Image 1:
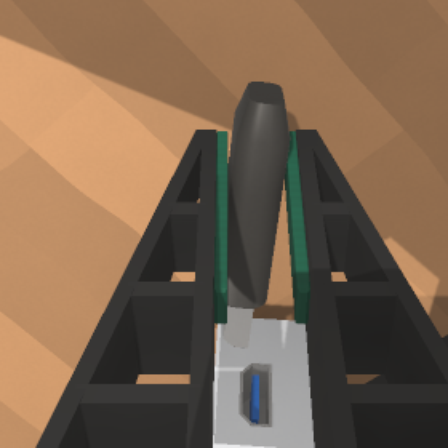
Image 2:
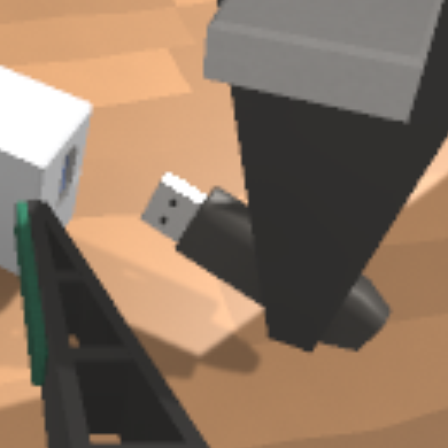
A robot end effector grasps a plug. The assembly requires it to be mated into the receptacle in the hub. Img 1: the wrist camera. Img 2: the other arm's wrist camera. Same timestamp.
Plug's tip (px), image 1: x=234, y=325
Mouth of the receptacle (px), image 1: x=255, y=393
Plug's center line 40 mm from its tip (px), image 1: x=261, y=128
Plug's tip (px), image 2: x=154, y=193
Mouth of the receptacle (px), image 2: x=67, y=174
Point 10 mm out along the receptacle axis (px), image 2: x=111, y=194
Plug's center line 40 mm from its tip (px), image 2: x=339, y=309
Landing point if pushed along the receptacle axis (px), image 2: x=78, y=159
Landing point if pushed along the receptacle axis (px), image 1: x=229, y=392
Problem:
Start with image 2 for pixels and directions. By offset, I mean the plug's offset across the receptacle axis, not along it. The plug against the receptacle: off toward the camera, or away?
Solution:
away
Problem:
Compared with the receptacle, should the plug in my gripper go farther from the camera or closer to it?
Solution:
It should go closer to the camera.
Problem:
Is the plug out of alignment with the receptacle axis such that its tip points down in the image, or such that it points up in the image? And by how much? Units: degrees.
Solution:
Up, 8.4°
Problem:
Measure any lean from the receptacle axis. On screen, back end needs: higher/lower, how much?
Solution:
Higher, 8.4°
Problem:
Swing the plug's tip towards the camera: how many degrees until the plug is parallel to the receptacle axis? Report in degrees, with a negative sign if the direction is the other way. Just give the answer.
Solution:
-4.5
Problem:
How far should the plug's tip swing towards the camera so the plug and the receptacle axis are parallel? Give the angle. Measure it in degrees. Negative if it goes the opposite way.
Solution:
-4.5
